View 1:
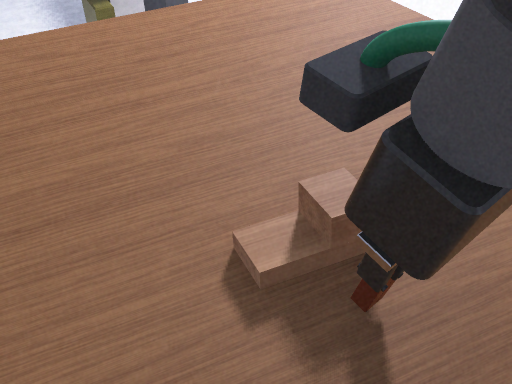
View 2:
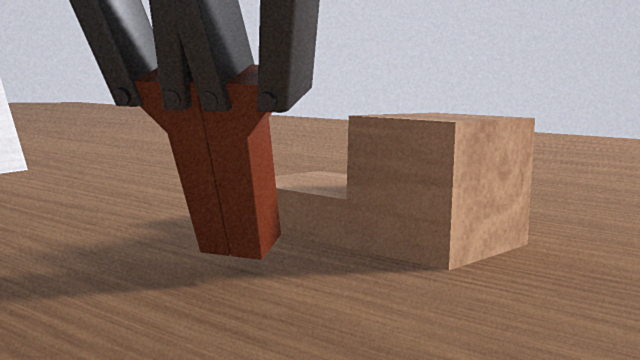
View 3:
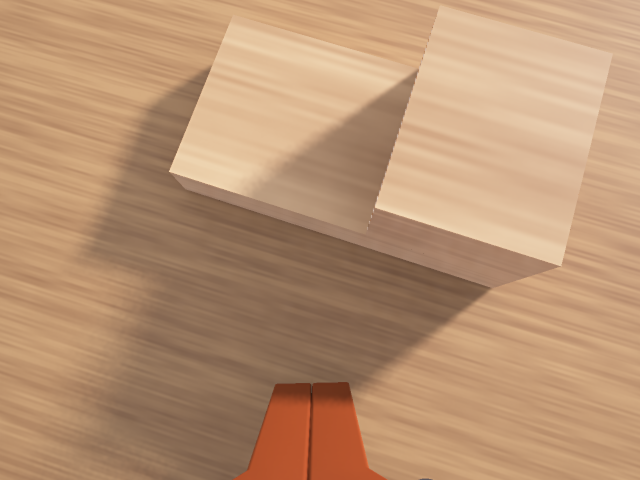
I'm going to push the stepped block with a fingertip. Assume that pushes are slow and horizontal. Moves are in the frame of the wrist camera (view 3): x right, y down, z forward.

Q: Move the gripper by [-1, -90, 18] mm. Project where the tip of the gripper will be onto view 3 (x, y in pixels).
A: [311, 82]

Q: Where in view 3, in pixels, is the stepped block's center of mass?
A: [405, 151]

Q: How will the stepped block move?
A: It slides, and turns clockwise by about 50° (seen from above).
